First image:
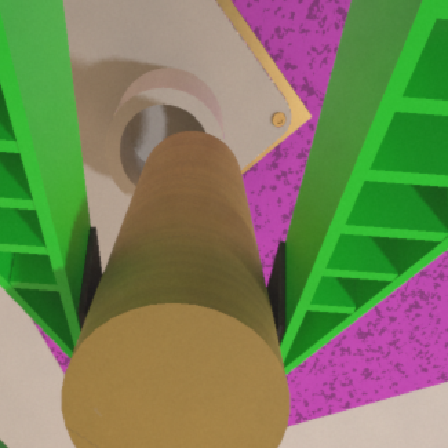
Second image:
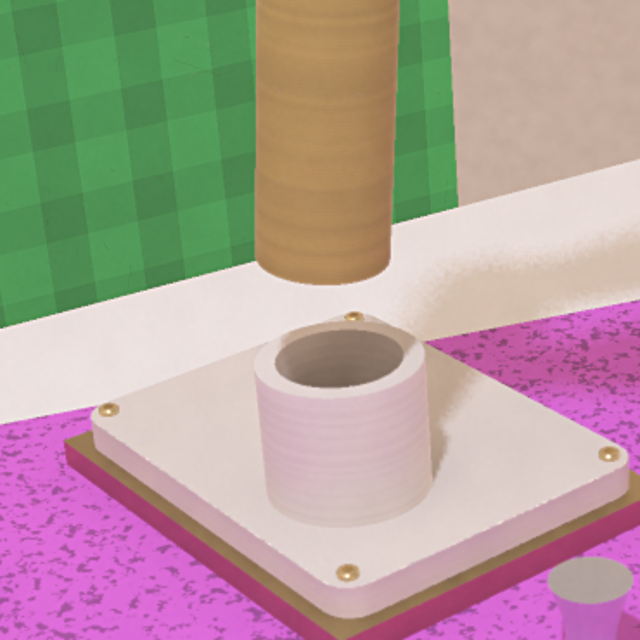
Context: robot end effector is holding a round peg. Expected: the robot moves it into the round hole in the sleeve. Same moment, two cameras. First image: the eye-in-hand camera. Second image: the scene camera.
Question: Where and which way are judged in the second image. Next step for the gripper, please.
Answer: Tilt the round peg's back end 5 degrees left, pivoting on its tip. Move the round peg 1.7 mm right and 9.1 mm to the far side. Then slide it straight in.
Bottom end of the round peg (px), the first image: (191, 185)
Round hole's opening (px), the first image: (164, 153)
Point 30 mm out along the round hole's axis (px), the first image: (159, 183)
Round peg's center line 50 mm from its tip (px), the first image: (188, 236)
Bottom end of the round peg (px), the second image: (323, 256)
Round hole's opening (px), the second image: (339, 358)
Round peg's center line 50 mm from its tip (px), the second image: (327, 32)
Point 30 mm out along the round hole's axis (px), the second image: (329, 235)
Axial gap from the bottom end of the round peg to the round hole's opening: 29.1 mm
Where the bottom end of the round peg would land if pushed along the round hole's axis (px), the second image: (333, 377)
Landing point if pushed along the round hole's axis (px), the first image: (193, 155)
